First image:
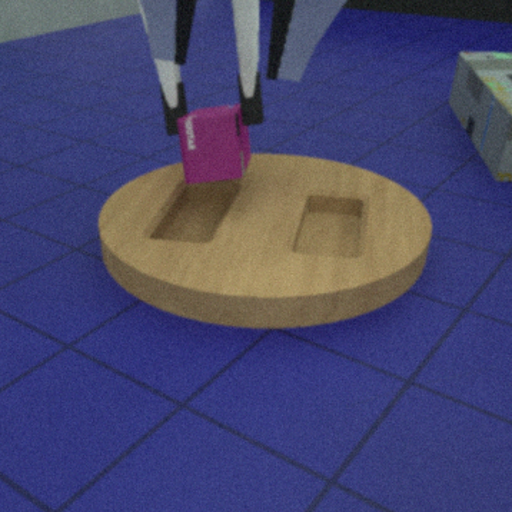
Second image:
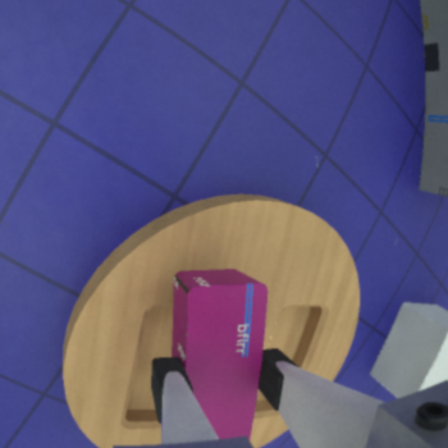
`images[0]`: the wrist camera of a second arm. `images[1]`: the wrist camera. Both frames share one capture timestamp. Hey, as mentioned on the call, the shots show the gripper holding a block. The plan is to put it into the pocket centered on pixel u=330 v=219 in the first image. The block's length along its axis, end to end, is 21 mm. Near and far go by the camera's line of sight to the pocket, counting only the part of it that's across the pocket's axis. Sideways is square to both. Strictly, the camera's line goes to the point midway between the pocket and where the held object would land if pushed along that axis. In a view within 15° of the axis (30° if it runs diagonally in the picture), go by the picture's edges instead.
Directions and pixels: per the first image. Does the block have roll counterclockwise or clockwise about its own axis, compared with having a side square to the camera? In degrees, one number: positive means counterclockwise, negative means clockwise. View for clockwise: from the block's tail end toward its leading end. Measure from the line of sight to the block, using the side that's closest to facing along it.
-7

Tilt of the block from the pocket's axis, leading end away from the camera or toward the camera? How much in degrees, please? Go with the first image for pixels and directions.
toward, 12°

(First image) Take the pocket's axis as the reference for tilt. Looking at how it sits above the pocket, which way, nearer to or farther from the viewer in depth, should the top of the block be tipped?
Toward the viewer

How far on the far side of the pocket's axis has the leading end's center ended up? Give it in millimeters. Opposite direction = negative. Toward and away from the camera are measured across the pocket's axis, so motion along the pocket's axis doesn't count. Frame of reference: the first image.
22.5

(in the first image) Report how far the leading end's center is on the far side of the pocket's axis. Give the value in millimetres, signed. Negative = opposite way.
22.5

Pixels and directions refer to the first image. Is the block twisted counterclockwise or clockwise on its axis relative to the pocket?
counterclockwise

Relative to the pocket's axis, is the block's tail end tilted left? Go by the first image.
yes

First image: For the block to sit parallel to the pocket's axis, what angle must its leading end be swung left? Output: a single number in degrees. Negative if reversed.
8
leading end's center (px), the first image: (220, 169)
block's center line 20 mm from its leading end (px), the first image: (214, 114)
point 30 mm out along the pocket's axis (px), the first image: (339, 135)
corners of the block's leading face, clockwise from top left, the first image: (203, 162), (251, 157), (242, 178), (184, 184)
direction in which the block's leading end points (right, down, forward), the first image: [0.13, 0.91, 0.40]
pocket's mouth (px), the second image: (286, 366)
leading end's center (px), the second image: (204, 348)
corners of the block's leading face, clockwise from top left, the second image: (173, 270), (240, 268), (228, 411), (168, 417)
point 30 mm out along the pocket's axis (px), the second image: (328, 412)
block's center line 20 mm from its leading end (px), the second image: (222, 376)
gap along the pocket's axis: 9.0 mm
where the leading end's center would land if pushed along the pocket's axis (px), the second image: (195, 333)
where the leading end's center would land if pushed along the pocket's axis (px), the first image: (221, 191)
